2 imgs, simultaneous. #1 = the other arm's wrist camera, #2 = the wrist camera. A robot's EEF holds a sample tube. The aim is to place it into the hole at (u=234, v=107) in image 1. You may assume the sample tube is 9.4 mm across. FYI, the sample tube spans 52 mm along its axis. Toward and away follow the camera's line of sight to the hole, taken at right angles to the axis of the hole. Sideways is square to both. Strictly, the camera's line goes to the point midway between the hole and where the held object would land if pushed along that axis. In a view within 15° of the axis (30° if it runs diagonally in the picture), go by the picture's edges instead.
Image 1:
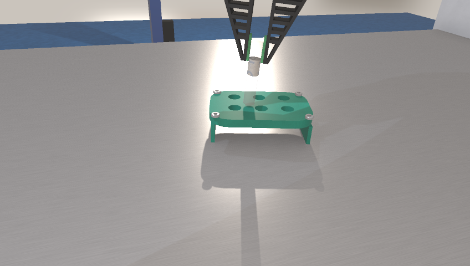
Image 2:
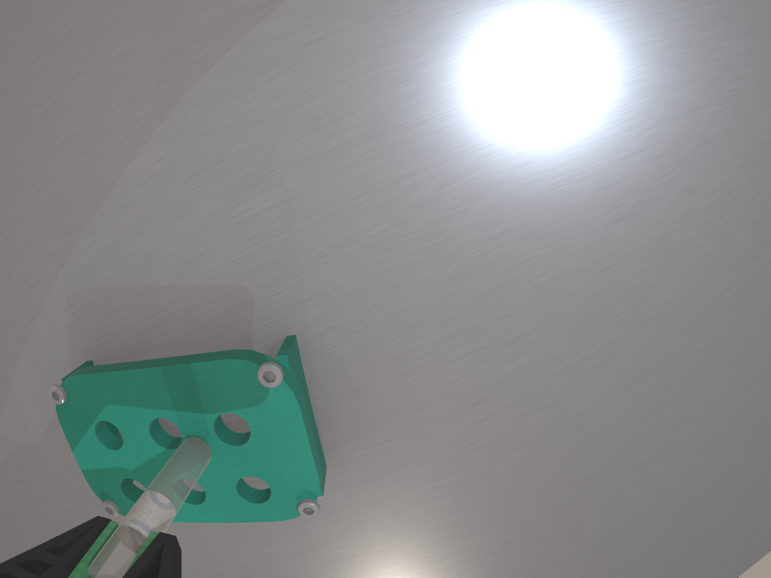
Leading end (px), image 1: (248, 103)
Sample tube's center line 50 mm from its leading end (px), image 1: (256, 44)
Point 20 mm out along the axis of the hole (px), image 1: (235, 85)
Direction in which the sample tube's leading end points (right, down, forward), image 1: [-0.11, 0.85, 0.51]
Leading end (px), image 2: (198, 449)
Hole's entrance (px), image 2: (232, 429)
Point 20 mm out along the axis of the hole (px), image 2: (210, 472)
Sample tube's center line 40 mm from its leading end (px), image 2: (132, 544)
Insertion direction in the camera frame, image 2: [-0.05, -0.24, 0.97]
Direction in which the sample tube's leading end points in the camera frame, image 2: [0.02, -0.24, 0.97]
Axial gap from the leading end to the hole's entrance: 2.0 mm
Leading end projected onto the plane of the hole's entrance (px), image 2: (200, 445)
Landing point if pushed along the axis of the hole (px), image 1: (248, 105)

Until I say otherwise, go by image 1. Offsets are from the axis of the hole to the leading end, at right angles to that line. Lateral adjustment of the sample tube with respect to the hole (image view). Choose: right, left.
Left

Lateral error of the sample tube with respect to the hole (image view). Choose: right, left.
Right

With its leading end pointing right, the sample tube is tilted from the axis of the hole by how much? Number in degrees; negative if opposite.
-4.2

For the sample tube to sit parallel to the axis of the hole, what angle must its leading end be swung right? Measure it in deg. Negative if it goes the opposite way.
4.2

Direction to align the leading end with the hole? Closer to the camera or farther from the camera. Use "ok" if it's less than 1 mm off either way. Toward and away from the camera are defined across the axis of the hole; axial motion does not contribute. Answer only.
Closer

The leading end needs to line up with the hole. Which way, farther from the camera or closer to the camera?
Closer

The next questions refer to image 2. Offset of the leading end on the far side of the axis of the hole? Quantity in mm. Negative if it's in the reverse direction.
11.1

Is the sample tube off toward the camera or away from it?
away
